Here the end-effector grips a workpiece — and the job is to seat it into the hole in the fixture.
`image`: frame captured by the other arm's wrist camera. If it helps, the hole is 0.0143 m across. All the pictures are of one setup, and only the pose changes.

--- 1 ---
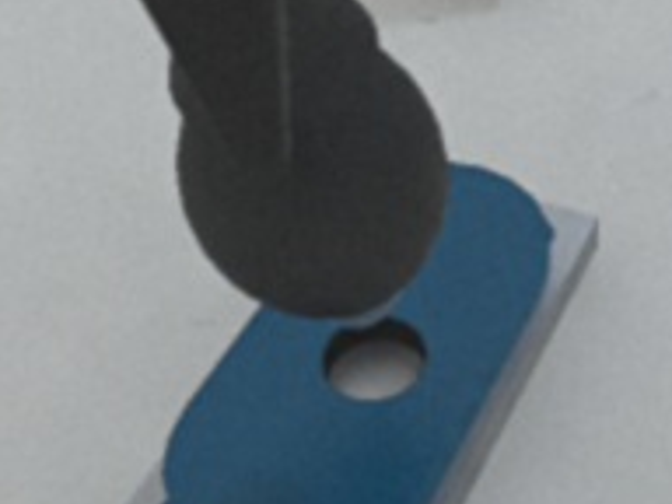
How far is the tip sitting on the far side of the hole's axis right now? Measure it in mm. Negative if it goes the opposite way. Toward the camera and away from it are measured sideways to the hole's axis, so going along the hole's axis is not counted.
-2.1

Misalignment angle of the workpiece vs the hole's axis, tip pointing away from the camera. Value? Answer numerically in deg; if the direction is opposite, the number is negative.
9

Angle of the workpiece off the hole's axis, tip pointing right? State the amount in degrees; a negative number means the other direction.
6
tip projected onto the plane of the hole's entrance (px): [370, 369]
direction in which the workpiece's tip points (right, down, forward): [0.11, 0.65, 0.75]

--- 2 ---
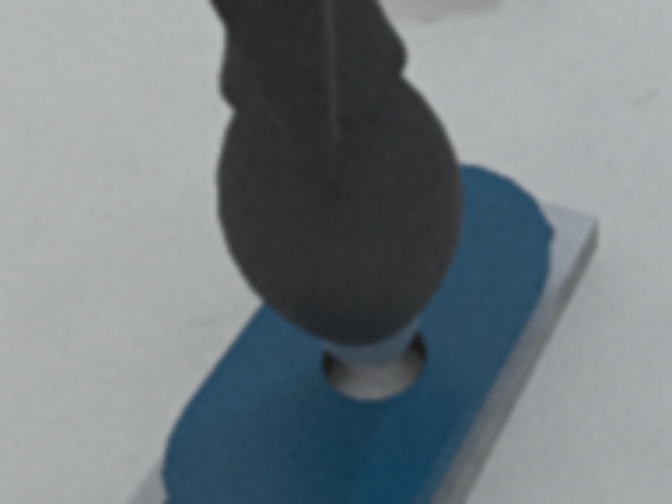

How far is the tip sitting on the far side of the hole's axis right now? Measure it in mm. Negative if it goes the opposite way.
0.0

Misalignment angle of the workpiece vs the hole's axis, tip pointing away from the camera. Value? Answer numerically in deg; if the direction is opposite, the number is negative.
-5

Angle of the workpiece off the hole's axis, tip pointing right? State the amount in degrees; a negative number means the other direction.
3
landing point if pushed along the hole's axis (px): [374, 356]
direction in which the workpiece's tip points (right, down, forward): [0.09, 0.81, 0.58]

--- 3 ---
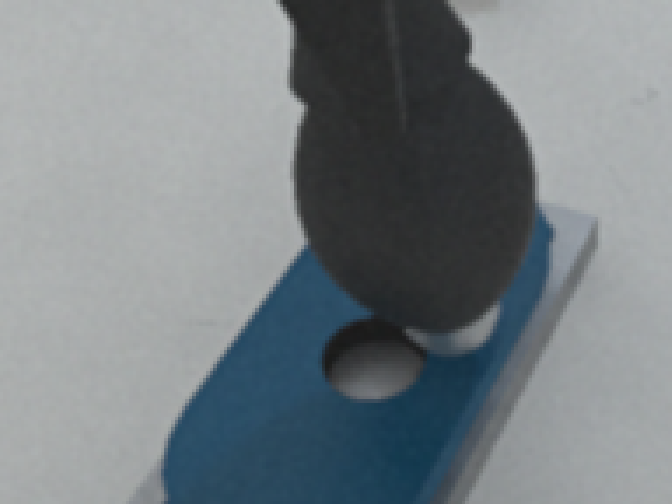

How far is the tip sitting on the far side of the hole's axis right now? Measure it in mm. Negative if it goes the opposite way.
0.6

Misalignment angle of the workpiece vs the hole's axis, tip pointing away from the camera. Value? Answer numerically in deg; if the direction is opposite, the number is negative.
-5

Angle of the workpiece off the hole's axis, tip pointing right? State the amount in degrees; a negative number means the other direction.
8
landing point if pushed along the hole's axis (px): [457, 341]
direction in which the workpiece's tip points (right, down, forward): [0.18, 0.80, 0.58]

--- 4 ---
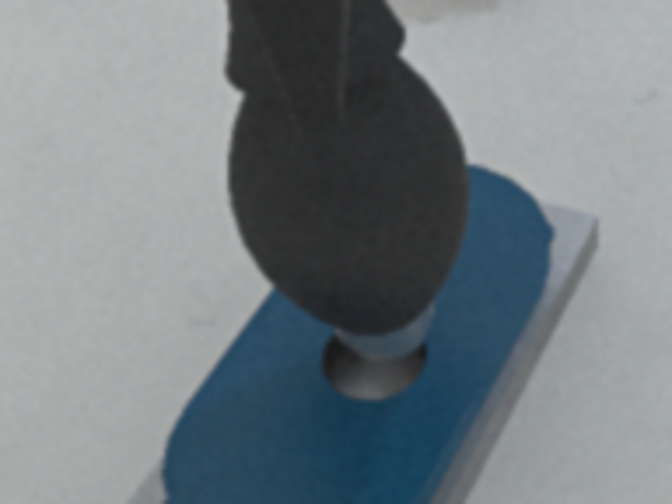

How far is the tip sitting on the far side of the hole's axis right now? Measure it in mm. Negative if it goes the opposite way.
1.3

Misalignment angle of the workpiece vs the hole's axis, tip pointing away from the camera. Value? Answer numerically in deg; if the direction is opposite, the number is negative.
-10

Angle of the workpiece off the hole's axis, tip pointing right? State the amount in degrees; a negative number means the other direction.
5
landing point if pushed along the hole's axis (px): [391, 345]
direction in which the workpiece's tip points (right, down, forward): [0.15, 0.85, 0.51]

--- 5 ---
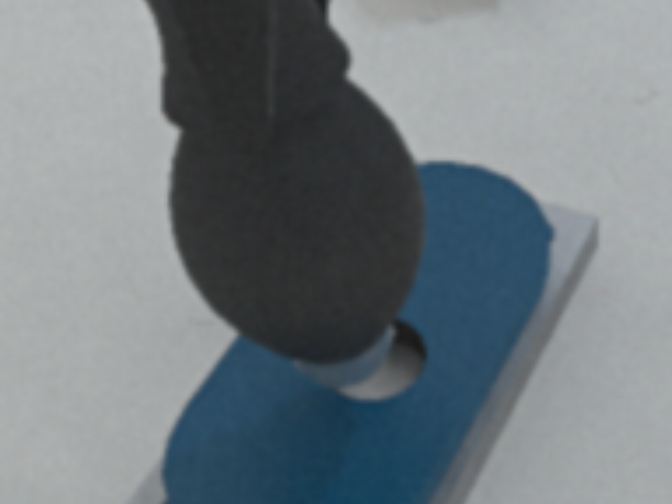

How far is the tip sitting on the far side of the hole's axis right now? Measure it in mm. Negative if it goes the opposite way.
-3.8

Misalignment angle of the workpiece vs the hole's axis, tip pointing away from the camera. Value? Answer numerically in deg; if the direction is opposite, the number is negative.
-7

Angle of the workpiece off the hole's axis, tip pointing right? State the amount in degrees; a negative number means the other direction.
6
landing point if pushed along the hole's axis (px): [352, 382]
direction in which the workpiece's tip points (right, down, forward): [0.17, 0.82, 0.55]

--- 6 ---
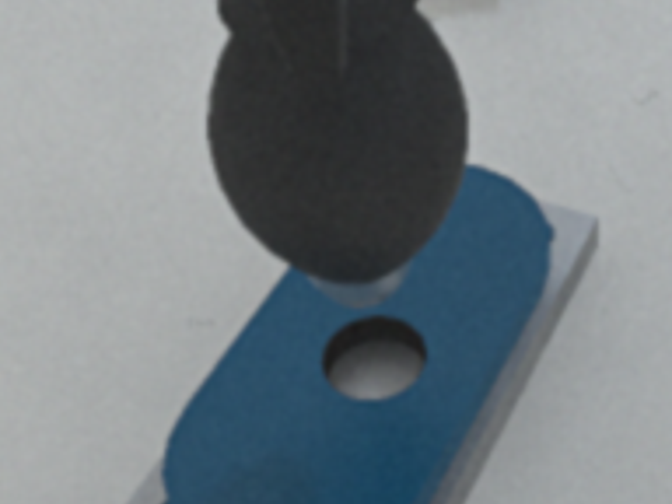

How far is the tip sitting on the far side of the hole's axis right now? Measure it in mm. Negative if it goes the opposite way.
0.0

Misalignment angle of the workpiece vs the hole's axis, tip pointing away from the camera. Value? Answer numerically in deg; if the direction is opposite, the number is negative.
0

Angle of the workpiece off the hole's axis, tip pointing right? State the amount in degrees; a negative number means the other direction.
0
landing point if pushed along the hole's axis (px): [374, 356]
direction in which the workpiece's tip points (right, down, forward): [0.04, 0.77, 0.64]

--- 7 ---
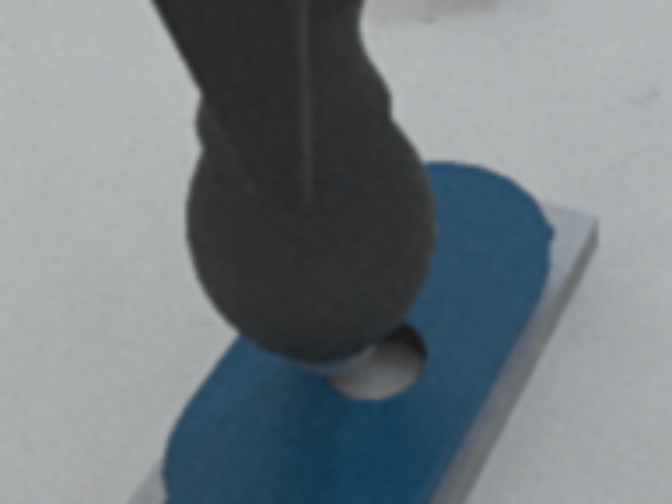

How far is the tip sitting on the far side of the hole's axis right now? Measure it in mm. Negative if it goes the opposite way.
1.5

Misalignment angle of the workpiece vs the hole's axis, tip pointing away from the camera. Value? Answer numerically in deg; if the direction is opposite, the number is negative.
5

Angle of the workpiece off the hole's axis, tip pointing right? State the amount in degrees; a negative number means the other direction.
-1
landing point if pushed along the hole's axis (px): [335, 354]
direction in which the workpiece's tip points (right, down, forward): [0.01, 0.71, 0.70]

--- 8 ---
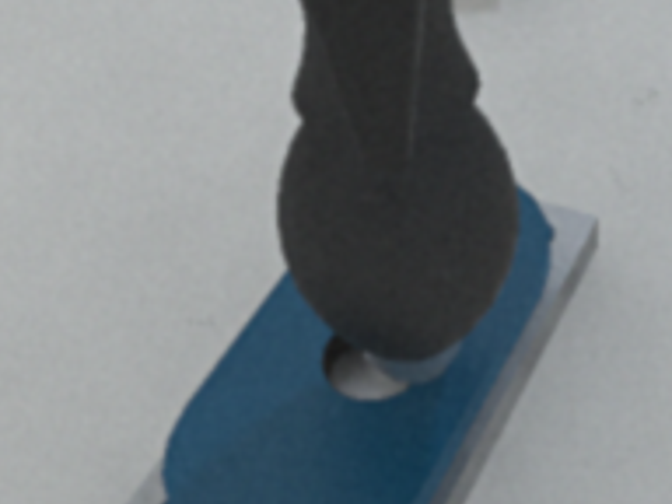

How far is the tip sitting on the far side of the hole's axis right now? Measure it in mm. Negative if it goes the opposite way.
-1.4

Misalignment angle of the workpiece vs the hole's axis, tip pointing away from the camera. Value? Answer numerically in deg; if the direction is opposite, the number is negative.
-4

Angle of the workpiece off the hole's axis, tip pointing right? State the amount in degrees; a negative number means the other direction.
-1
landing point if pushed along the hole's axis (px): [413, 357]
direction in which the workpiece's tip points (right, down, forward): [0.03, 0.81, 0.58]
